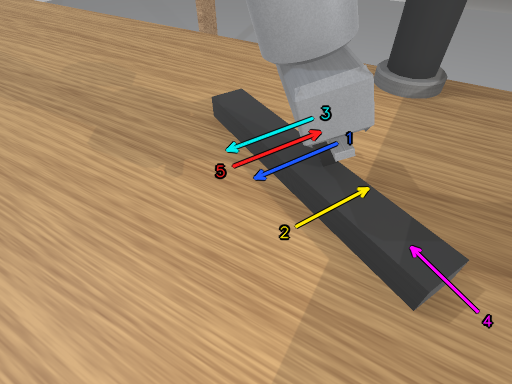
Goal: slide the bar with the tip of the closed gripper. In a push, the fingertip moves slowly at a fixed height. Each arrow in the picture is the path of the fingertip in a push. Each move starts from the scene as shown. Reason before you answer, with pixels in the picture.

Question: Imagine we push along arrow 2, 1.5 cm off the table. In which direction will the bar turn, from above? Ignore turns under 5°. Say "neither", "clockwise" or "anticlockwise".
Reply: Center of mass: [300, 165]
Path: [296, 226] to [367, 188]
Looking along the push, its line passes 5.6 cm right of the center of mass.
Pushing on the right turns it counterclockwise.
Answer: anticlockwise

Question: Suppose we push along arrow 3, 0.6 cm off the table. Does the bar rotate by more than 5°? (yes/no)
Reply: Center of mass: [300, 165]
Path: [312, 118] to [228, 149]
Looking along the push, its line passes 6.3 cm right of the center of mass.
Pushing on the right turns it counterclockwise.
Answer: yes
